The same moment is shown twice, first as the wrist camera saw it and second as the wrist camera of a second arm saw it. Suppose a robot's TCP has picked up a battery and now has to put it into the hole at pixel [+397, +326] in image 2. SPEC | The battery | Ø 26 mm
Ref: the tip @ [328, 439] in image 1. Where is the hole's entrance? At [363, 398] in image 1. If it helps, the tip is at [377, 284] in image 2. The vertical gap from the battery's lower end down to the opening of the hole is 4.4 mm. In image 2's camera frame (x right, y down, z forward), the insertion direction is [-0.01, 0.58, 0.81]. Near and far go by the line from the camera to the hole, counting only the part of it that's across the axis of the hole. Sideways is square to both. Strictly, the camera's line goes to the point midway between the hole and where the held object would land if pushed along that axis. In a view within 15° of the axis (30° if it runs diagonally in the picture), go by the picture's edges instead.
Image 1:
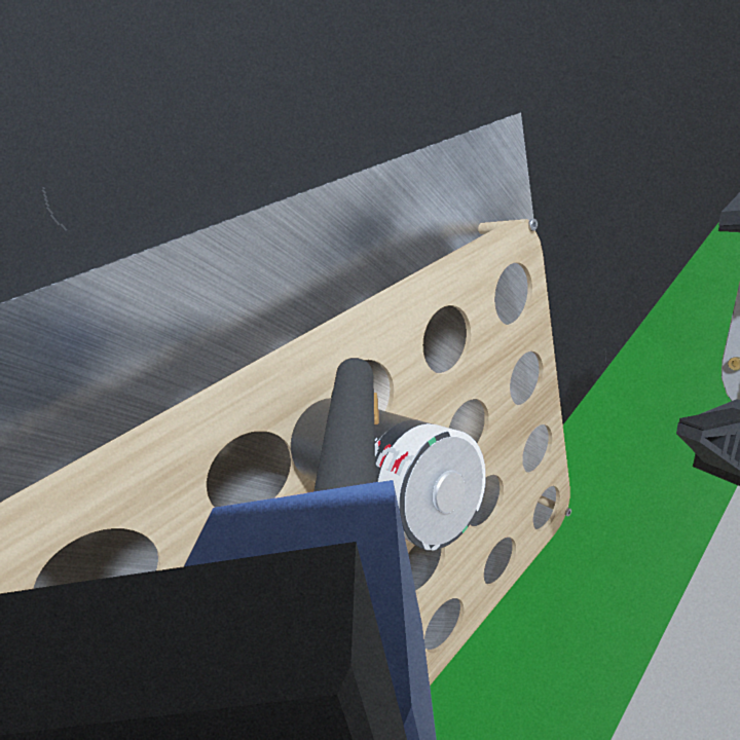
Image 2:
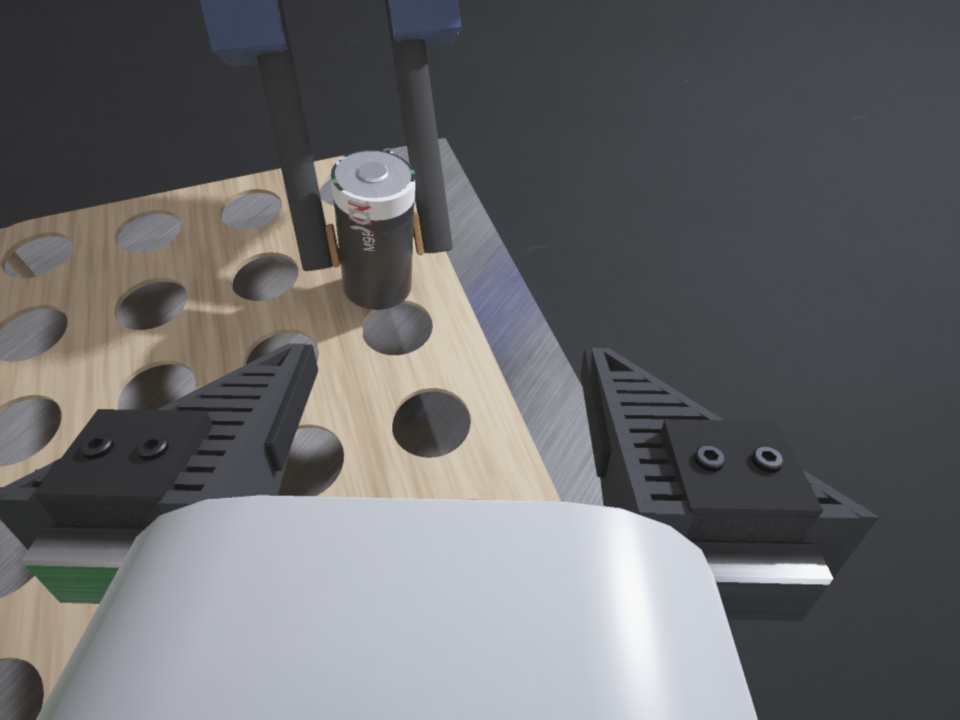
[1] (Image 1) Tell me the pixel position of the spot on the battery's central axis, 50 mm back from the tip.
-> [446, 490]
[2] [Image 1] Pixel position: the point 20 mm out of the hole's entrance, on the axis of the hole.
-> [403, 414]
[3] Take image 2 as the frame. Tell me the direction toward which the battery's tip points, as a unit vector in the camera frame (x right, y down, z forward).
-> [-0.12, 0.59, 0.80]
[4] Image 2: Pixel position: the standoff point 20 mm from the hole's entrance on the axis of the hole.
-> [390, 290]
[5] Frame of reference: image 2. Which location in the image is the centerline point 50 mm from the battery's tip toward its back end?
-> [373, 173]
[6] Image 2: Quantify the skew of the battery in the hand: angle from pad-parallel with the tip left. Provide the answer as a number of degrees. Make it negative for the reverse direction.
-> 6
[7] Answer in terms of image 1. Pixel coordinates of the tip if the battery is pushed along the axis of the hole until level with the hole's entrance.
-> [321, 435]
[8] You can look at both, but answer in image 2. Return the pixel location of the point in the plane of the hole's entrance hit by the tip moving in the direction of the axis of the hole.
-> [379, 292]
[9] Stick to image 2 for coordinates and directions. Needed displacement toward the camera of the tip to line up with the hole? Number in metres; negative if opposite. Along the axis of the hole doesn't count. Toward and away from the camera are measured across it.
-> 0.0184
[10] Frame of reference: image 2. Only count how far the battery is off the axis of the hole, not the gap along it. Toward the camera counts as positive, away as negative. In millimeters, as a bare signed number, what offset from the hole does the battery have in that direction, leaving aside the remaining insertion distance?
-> -18.4
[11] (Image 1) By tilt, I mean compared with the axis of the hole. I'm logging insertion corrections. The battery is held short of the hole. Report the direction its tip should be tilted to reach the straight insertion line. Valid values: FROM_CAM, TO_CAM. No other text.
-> TO_CAM
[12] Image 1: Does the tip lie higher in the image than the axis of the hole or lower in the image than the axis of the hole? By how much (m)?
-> lower, 0.0166 m
